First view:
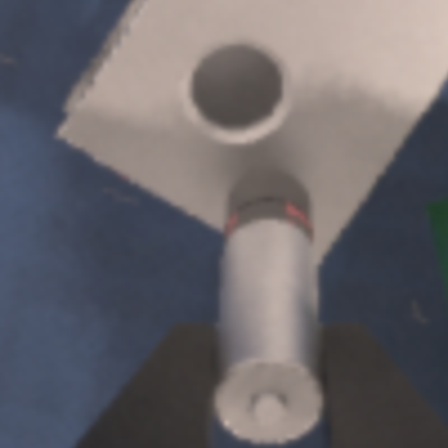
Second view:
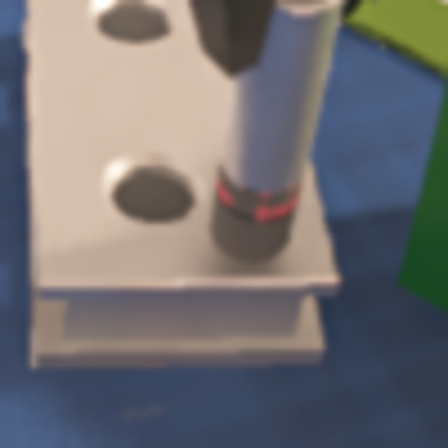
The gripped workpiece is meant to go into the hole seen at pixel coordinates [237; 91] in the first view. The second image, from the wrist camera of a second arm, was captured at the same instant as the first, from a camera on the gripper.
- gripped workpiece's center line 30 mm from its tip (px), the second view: (281, 66)
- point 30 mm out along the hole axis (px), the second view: (171, 2)
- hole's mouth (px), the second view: (154, 187)
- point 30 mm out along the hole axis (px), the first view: (254, 167)
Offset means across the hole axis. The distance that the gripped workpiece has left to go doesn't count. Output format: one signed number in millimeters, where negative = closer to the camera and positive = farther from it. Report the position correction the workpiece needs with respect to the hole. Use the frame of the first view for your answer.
-15.2
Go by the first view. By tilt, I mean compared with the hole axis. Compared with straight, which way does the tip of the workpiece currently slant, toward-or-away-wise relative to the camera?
Toward the camera
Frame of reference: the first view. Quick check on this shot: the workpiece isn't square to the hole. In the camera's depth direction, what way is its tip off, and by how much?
Toward the camera, 5°
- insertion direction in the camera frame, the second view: [0.01, 0.81, 0.59]
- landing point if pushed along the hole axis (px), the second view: (248, 242)
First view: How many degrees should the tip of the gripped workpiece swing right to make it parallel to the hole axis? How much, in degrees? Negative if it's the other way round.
-6
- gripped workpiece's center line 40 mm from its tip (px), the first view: (268, 380)
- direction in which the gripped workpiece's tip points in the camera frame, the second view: [0.02, 0.73, 0.69]
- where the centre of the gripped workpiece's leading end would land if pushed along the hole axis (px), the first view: (267, 199)
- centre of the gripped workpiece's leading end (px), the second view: (249, 232)
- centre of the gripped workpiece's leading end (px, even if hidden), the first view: (268, 205)
